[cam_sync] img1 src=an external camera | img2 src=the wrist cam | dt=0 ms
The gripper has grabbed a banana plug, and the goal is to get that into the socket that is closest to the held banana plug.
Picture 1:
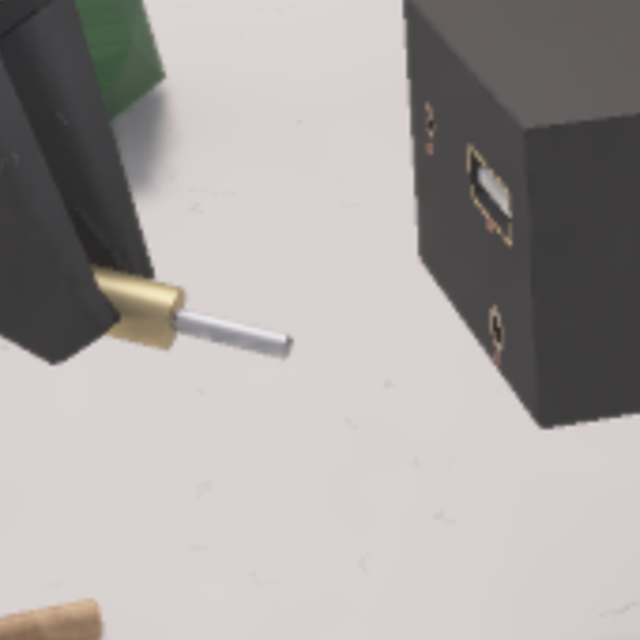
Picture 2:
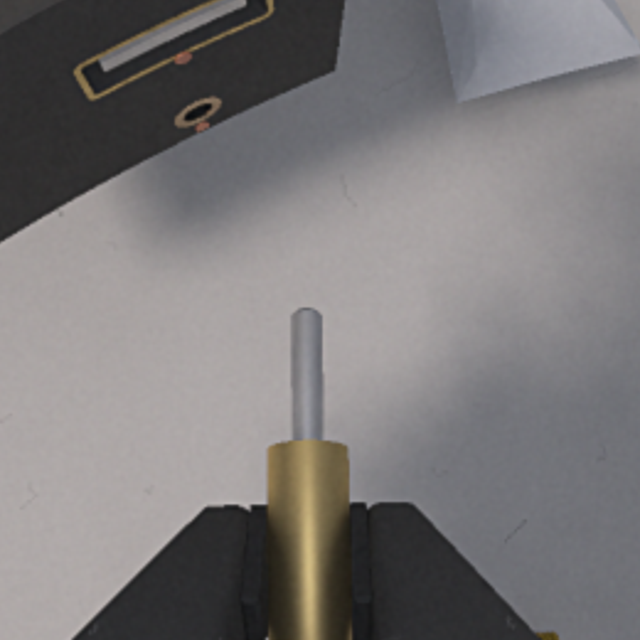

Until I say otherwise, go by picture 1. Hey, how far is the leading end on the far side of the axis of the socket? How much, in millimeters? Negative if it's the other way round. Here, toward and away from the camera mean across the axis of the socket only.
-1
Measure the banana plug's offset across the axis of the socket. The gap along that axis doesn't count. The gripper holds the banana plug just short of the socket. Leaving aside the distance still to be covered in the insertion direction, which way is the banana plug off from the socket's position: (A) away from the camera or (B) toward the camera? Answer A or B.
B
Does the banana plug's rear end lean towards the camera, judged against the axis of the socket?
no
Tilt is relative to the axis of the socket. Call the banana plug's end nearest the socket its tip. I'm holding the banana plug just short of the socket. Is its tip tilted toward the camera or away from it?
Toward the camera.
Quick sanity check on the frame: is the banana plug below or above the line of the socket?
Above
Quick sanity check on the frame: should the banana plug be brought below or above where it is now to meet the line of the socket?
Below
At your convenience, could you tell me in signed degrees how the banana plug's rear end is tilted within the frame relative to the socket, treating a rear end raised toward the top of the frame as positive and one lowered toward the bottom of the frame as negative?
+22.7°
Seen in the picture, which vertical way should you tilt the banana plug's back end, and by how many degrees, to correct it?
Down, 22.7°
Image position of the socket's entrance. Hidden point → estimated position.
(497, 329)
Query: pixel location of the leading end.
(290, 348)
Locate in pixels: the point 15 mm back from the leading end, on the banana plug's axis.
(194, 324)
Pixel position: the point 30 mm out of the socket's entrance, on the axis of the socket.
(306, 358)
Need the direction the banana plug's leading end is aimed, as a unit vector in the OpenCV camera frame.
[0.97, 0.24, 0.01]
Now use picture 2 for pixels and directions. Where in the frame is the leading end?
(306, 311)
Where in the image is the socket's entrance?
(198, 112)
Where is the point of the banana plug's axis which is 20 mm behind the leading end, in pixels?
(307, 465)
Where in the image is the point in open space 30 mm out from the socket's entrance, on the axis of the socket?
(298, 298)
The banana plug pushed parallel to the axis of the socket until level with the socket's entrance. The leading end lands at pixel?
(195, 106)
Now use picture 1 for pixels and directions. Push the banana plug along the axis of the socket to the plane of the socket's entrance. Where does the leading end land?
(496, 316)
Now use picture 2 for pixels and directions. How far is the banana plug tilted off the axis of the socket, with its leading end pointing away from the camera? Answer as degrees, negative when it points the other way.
16.9
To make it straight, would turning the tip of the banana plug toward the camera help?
Yes
